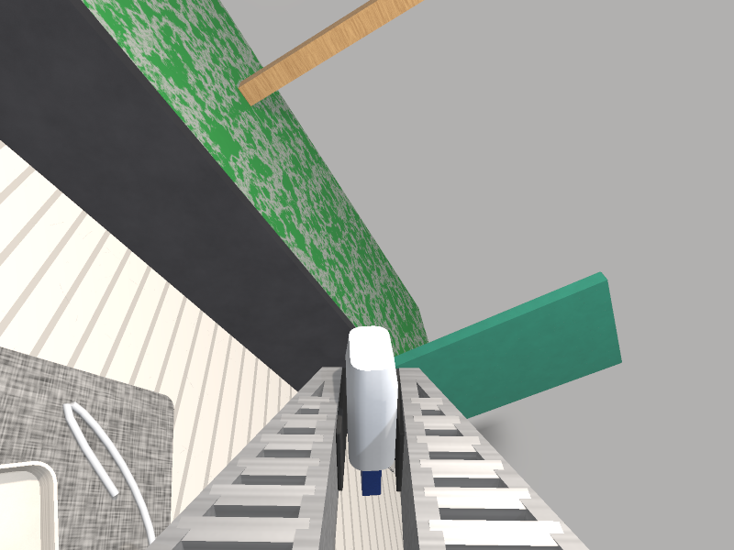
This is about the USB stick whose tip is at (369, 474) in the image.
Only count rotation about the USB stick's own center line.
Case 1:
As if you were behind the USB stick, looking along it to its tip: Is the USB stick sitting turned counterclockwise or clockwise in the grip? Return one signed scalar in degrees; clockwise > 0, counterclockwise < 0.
-5
